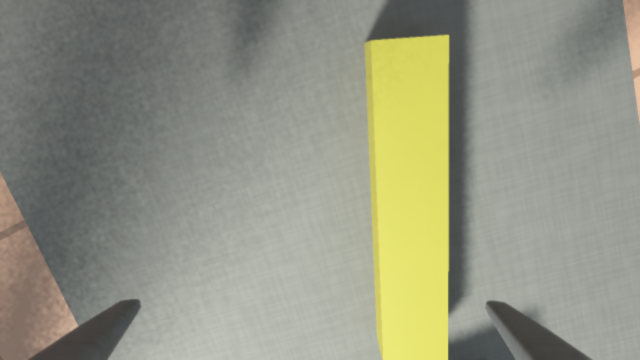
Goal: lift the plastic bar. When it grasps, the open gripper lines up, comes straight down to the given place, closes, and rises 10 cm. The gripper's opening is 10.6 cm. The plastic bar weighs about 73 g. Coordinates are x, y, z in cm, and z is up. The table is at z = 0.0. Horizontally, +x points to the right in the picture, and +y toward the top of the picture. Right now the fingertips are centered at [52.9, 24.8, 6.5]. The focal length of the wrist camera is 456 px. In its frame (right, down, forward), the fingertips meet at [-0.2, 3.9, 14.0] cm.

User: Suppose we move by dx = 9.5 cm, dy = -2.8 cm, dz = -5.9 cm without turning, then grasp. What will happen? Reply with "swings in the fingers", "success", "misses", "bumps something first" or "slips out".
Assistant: bumps something first

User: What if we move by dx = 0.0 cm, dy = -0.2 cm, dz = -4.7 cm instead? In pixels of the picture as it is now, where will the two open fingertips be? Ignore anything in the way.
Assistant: [184, 248] and [443, 249]

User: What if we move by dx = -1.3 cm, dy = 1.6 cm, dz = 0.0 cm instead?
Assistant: [90, 257] and [446, 258]

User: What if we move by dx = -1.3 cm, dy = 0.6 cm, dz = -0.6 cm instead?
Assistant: [105, 279] and [441, 281]
